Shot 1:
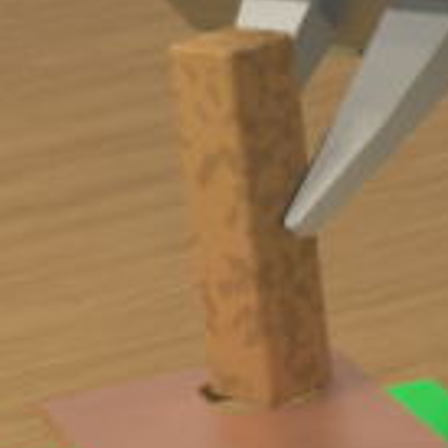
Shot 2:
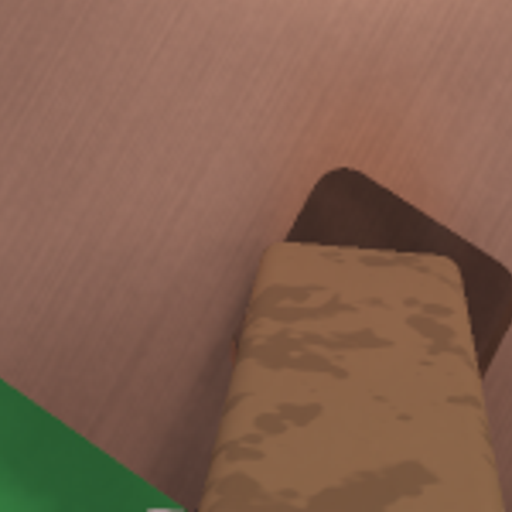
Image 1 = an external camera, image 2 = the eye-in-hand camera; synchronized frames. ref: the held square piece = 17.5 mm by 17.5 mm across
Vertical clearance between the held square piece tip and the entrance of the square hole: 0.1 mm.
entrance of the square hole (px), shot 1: (258, 391)
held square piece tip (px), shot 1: (273, 387)
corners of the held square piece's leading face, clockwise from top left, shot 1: (212, 393), (273, 367), (333, 380), (272, 407)
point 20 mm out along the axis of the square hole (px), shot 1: (245, 291)
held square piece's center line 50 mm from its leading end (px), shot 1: (242, 134)
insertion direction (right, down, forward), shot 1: [0.11, 0.97, 0.22]
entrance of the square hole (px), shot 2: (373, 323)
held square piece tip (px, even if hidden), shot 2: (356, 357)
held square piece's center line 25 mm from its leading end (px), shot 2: (351, 493)
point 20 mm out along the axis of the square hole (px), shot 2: (374, 420)
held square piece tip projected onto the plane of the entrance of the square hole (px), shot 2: (356, 356)
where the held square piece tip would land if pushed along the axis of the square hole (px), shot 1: (273, 388)

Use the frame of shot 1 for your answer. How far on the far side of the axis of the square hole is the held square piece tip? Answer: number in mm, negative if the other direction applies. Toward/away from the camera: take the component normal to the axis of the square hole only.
0.8

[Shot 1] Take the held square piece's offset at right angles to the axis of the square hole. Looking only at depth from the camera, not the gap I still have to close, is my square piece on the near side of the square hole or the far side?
It's on the far side.

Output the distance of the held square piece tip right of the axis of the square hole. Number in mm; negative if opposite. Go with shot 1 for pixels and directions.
2.9

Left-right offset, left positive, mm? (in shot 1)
-2.9 mm

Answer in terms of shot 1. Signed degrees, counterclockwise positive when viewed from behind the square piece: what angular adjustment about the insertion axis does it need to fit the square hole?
-27

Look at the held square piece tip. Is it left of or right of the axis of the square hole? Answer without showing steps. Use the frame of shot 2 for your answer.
left

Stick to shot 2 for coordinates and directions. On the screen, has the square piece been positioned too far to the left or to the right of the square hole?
It has been positioned too far to the left.
